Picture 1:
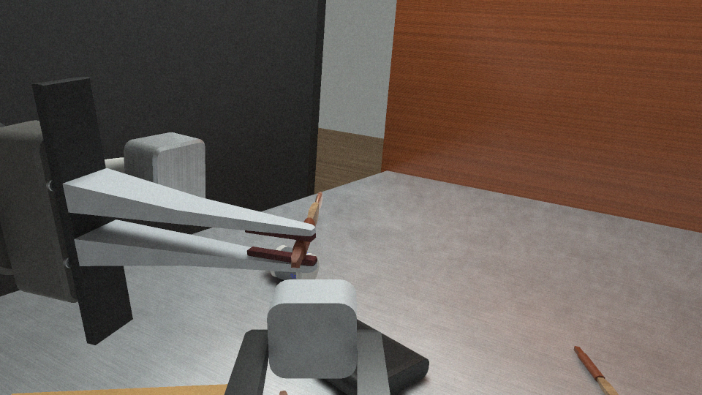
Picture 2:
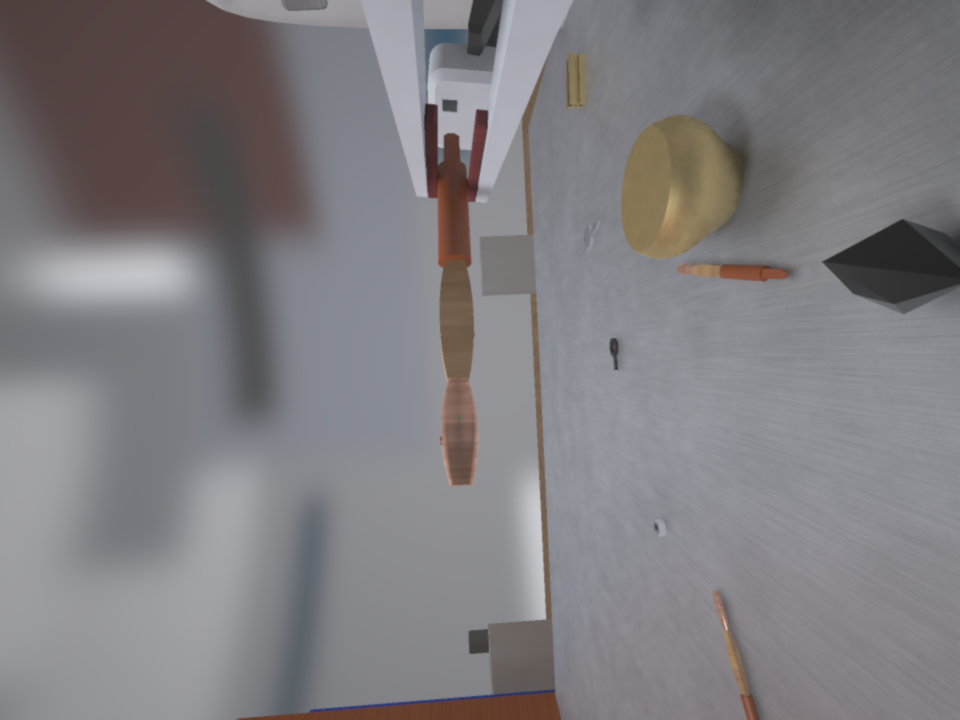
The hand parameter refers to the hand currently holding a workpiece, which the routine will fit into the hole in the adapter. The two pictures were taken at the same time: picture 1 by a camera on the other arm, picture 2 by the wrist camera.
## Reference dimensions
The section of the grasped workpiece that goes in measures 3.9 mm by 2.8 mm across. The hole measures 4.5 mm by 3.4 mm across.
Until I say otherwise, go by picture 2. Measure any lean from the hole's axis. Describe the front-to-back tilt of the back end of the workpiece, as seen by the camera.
Leaning away from the camera

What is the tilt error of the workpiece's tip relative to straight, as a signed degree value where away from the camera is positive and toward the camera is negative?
-2.9°

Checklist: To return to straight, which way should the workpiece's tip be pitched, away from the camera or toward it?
The tip should be pitched 2.9° away from the camera.

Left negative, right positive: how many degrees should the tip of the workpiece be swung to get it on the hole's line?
2.1°

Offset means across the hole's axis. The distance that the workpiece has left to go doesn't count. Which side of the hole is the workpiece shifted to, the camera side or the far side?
The camera side, 5.6 mm.
